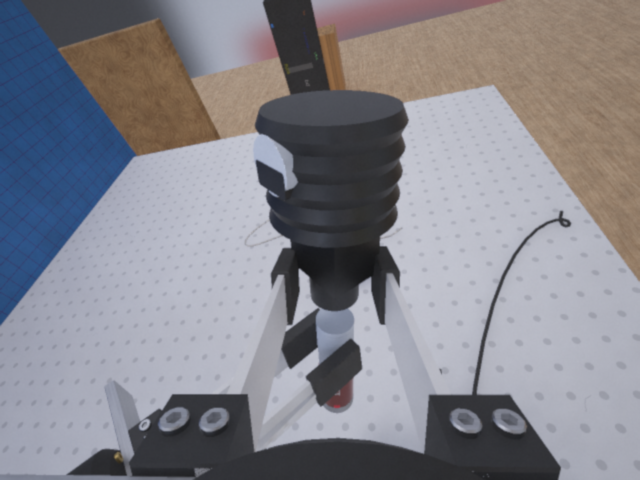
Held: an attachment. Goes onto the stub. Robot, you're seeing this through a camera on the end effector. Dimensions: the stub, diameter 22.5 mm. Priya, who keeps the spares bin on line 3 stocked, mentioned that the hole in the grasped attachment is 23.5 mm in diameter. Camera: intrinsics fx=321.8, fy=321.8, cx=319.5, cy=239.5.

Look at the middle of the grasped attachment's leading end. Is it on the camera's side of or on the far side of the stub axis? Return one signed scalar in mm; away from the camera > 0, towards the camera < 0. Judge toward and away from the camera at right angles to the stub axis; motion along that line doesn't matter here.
0.0
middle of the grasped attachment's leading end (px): [334, 293]
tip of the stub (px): [335, 318]
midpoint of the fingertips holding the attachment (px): [334, 269]
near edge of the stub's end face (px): [335, 334]
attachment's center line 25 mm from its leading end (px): [333, 257]
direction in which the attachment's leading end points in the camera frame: [0.04, 0.81, 0.58]
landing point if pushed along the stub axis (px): [335, 318]
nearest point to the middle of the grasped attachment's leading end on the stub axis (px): [334, 293]
